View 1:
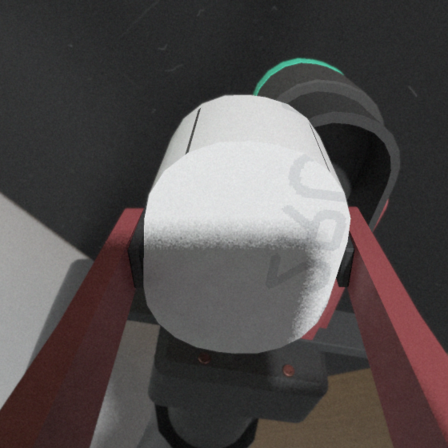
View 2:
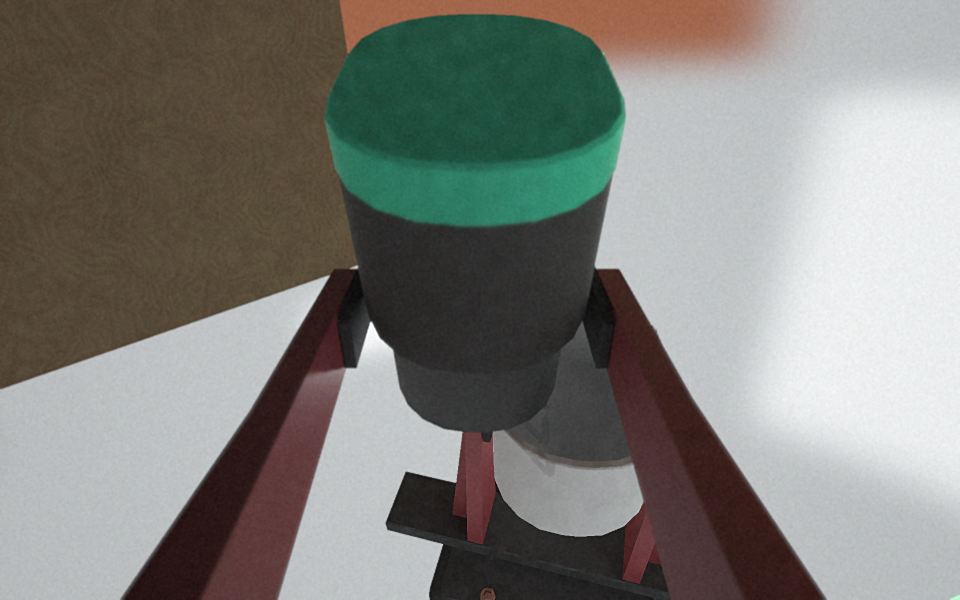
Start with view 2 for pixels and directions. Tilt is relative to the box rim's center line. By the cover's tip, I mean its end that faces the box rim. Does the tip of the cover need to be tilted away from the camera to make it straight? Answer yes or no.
no
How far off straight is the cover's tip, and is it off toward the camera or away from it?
2°, away from the camera
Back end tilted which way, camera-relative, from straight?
Toward the camera.
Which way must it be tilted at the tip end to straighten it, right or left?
right
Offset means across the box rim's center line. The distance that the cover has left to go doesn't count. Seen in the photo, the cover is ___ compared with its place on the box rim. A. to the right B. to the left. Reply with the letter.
A
